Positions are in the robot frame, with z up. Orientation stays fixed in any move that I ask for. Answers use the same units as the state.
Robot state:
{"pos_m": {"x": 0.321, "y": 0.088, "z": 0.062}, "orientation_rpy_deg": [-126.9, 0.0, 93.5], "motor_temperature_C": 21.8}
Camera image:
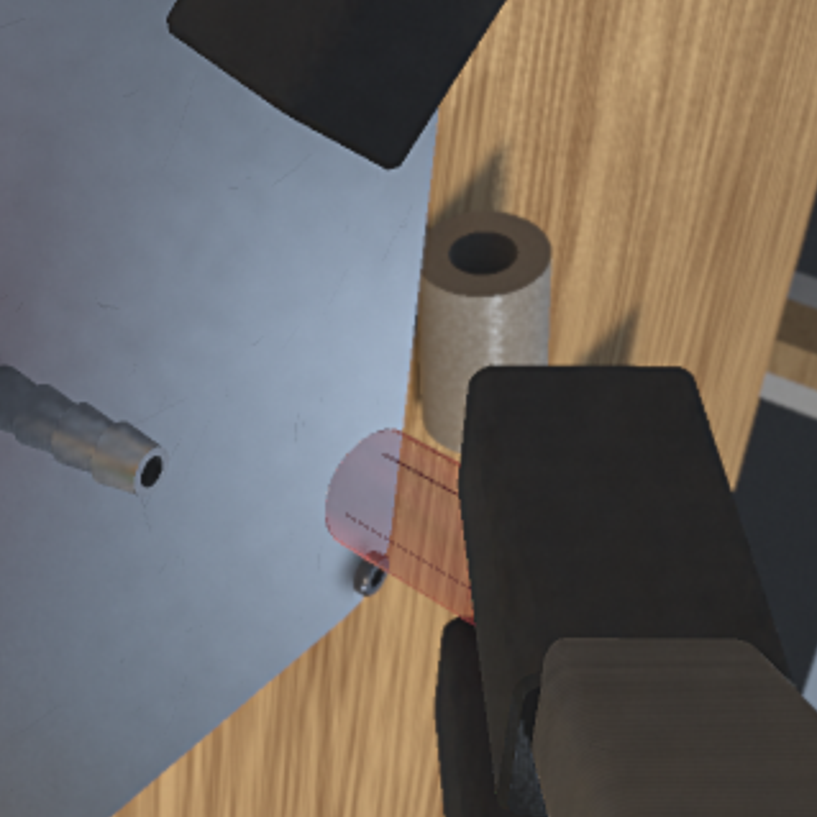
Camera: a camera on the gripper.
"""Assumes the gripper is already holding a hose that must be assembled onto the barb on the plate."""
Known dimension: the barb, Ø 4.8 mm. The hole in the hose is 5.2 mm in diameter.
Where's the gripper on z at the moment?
0.062
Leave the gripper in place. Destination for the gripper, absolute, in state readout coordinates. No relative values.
{"x": 0.321, "y": 0.088, "z": 0.062}
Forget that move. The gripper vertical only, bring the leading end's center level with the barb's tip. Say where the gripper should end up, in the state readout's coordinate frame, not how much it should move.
{"x": 0.321, "y": 0.088, "z": 0.051}
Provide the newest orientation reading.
[-126.9, 0.0, 93.5]
